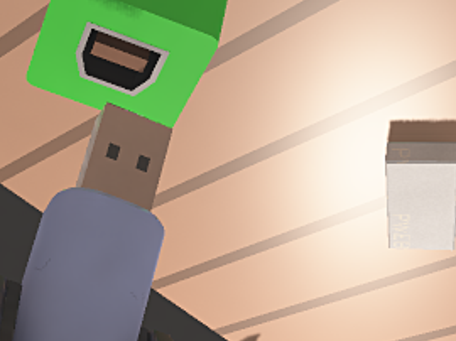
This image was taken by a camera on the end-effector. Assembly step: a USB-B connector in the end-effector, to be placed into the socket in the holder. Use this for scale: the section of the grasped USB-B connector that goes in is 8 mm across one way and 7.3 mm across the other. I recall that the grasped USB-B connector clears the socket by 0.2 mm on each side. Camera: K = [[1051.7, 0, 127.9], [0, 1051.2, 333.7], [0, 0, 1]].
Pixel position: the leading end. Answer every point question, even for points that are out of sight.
x=130, y=128

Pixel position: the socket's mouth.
x=117, y=62

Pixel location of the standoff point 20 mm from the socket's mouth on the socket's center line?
x=79, y=201

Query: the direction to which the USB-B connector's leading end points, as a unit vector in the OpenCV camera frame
[0.24, -0.91, 0.35]

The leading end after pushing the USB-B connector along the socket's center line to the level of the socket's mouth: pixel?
x=142, y=79

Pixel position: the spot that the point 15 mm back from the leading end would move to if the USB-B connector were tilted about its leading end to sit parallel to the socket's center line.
x=102, y=236

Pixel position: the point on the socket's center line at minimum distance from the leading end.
x=104, y=111

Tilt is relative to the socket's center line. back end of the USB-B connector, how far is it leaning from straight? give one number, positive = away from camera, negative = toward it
+8°

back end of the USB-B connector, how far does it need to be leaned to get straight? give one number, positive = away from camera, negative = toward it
-8°

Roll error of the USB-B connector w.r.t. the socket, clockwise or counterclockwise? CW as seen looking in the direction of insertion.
Clockwise

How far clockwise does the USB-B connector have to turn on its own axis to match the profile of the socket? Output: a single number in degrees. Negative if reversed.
-3

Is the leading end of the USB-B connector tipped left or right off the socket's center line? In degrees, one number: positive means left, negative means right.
-1

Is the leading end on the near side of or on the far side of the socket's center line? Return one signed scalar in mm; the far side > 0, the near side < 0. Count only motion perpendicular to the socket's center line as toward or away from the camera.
+2

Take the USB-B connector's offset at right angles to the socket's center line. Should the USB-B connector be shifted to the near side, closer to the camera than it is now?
Yes

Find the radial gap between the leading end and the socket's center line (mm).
4
